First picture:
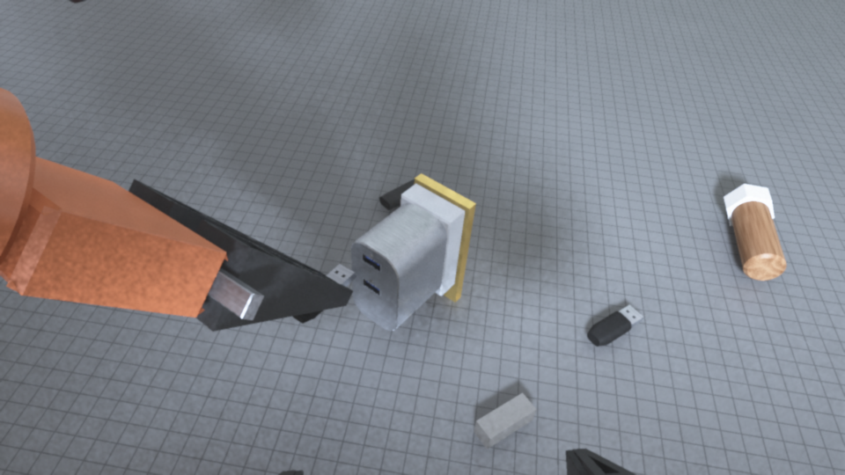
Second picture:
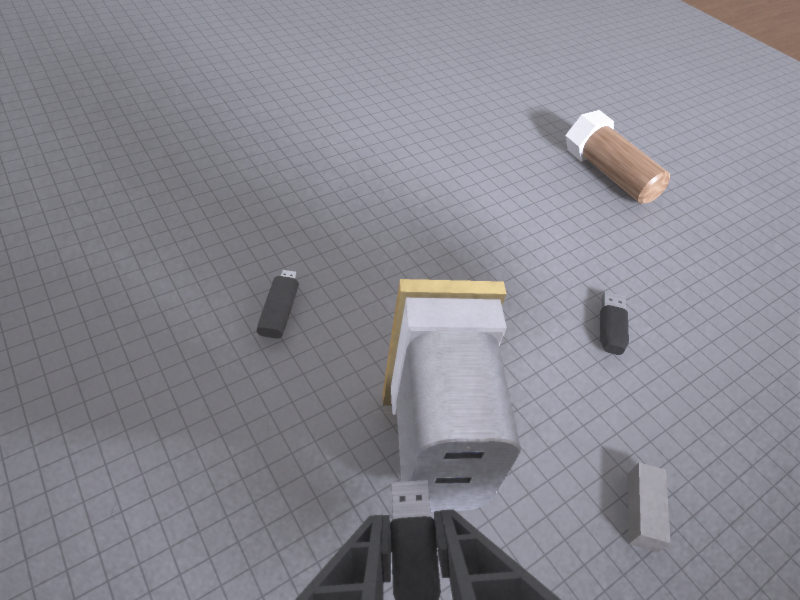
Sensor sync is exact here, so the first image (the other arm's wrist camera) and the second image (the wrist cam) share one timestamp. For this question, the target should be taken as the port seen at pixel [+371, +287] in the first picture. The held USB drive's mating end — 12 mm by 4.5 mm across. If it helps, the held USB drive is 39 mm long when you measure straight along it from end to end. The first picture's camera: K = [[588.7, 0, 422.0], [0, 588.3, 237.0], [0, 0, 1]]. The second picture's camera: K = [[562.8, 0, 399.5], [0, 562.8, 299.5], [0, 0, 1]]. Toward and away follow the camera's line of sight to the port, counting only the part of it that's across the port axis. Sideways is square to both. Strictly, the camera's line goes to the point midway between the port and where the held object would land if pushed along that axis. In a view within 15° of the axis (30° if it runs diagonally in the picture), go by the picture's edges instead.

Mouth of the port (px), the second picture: [453, 480]
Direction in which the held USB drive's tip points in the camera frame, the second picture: [-0.06, -0.82, 0.57]
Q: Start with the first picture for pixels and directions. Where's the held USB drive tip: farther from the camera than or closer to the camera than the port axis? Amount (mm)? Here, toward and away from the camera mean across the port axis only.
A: Farther, 4.9 mm
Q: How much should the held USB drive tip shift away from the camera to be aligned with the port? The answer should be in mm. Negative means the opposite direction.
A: -4.9
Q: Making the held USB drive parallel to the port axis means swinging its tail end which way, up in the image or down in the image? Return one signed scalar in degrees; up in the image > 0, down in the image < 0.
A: +3.0
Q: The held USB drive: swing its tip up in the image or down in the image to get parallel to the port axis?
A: Down
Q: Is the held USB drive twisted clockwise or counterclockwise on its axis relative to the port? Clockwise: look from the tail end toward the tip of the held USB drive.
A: Counterclockwise
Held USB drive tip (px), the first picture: [348, 270]
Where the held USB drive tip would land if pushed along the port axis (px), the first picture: [350, 268]
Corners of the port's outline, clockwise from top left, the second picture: [436, 477], [472, 477], [469, 482], [434, 483]
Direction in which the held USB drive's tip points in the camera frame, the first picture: [0.62, -0.59, 0.52]
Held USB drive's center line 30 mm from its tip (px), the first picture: [308, 305]
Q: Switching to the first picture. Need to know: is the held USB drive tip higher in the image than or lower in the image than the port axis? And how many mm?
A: Higher, 15.2 mm
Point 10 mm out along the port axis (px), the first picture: [358, 297]
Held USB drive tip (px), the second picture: [409, 482]
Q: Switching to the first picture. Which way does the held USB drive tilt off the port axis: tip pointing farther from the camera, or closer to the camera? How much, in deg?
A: Closer, 4.2°
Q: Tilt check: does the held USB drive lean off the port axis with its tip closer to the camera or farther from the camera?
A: Closer
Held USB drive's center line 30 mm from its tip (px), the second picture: [416, 583]
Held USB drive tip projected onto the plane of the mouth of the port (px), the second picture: [409, 476]
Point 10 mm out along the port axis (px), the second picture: [456, 509]
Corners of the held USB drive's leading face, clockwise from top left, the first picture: [339, 263], [355, 272], [356, 277], [341, 268]
